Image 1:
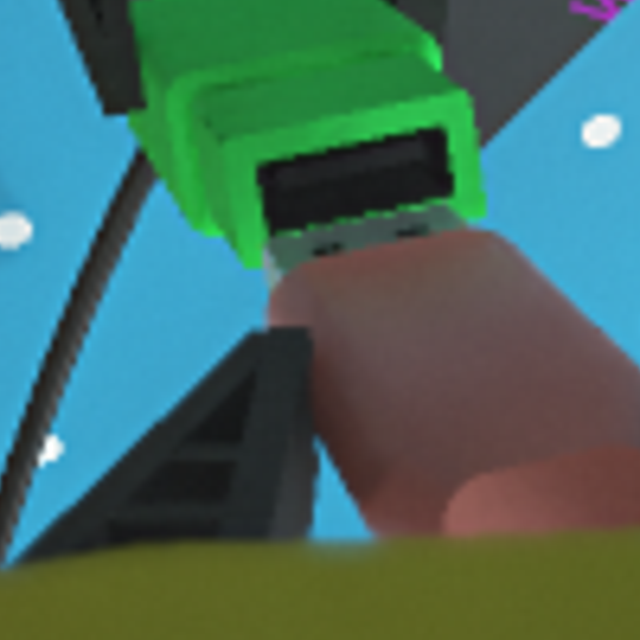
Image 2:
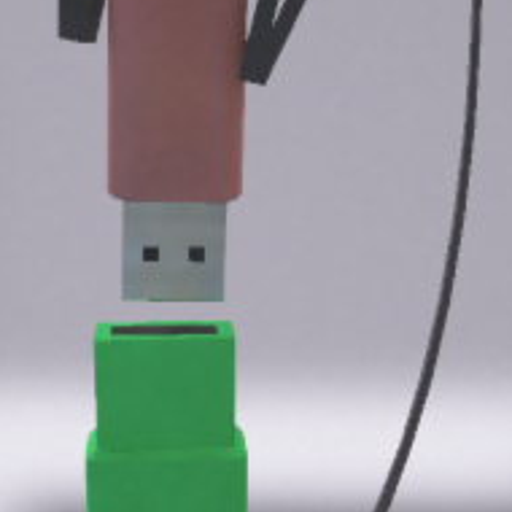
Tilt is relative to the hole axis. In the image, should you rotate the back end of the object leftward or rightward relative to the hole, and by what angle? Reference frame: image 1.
Rightward, 2°

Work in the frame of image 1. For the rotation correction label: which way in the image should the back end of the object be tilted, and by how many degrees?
Right, 2°

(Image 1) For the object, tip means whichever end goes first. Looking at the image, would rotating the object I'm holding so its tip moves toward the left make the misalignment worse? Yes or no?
No

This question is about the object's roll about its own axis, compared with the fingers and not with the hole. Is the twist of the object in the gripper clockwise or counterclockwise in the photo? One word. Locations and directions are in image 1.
counterclockwise

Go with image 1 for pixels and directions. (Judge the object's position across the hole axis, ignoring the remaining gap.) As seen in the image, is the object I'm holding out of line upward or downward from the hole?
downward

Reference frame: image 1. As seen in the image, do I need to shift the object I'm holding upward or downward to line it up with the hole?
upward
